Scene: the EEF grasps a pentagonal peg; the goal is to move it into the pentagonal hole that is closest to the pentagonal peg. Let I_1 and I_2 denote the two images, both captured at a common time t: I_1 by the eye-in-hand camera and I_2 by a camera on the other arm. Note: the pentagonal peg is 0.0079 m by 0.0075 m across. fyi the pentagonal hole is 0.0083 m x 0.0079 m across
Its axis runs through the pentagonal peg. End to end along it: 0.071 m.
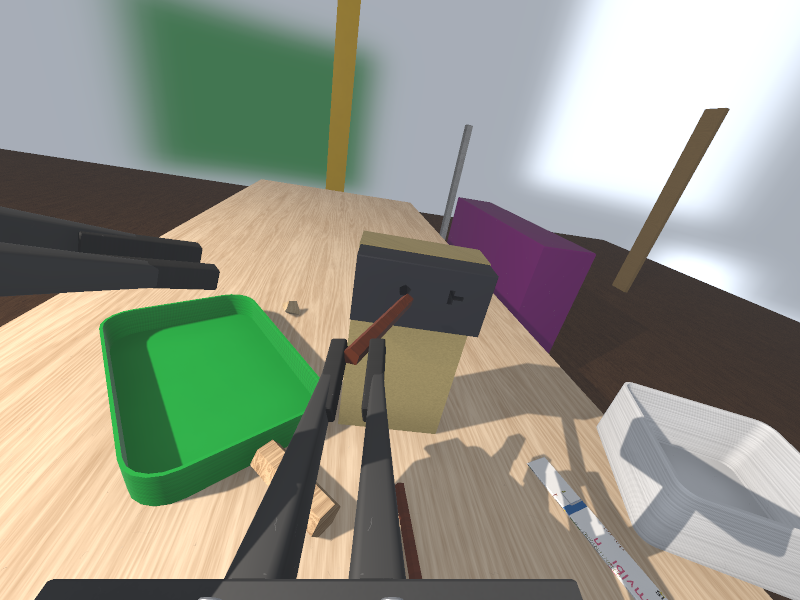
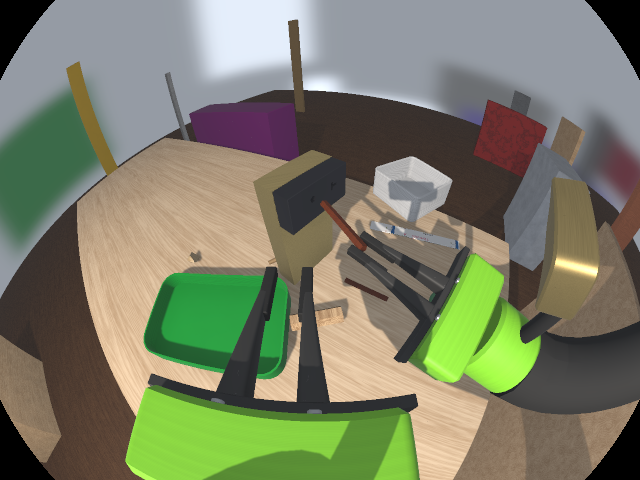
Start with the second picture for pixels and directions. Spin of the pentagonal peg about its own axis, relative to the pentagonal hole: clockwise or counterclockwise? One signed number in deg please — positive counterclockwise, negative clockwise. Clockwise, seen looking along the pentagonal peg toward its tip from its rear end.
10

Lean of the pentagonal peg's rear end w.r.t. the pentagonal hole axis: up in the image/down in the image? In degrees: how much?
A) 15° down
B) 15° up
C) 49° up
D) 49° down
A

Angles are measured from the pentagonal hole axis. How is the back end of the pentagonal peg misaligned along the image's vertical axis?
Tilted down

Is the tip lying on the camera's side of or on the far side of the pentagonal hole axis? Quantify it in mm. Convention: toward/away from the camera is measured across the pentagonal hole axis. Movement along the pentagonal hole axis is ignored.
1 mm to the far side

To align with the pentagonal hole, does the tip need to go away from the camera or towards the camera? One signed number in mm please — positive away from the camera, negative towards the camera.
-1

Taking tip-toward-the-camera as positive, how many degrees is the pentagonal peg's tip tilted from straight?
-17 degrees

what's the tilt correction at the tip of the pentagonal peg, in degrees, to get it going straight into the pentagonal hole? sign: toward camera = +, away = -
+17°
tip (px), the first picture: (407, 299)
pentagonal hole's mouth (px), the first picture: (404, 290)
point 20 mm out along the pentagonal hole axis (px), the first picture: (405, 305)
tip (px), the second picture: (323, 203)
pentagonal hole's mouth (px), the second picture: (313, 199)
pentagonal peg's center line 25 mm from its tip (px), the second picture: (335, 217)
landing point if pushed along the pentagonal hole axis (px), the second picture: (314, 198)
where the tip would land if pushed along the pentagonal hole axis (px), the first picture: (406, 290)

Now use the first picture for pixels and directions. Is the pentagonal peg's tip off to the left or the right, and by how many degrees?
The right, 21°

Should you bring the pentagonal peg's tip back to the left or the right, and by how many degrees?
The left, 21°
